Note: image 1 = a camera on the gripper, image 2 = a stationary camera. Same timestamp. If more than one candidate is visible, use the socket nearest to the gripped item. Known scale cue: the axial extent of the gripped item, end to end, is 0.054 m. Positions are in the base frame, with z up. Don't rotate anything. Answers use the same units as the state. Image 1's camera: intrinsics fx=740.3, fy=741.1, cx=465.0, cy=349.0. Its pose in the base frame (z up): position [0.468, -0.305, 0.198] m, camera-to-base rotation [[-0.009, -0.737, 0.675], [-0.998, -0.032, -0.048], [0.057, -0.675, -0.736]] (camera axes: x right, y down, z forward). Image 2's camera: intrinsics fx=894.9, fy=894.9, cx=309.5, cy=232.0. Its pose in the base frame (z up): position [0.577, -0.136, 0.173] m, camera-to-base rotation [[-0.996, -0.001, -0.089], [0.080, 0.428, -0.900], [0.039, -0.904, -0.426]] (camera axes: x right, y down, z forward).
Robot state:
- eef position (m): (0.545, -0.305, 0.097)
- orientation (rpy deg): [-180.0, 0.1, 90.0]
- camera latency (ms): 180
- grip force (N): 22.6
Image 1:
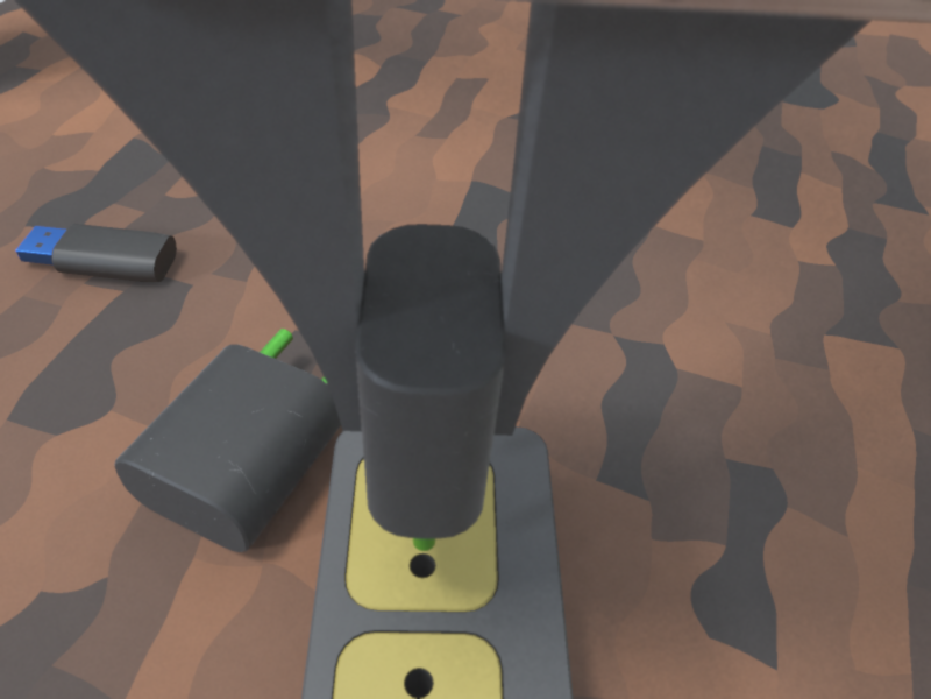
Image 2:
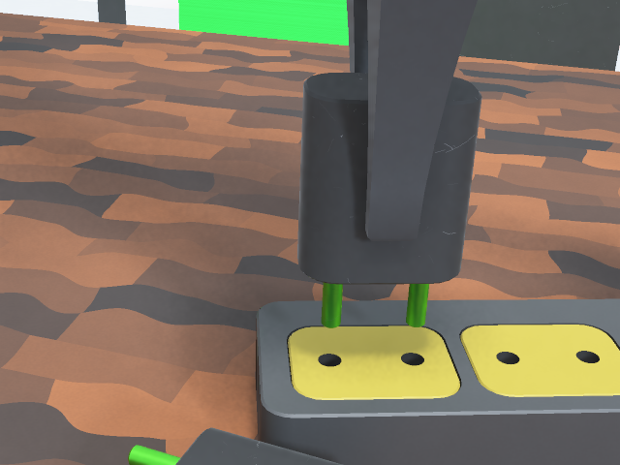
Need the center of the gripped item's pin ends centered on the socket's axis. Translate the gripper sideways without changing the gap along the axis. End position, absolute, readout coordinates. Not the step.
(0.545, -0.305, 0.097)

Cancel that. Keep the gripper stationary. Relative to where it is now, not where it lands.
(0.000, 0.000, 0.000)
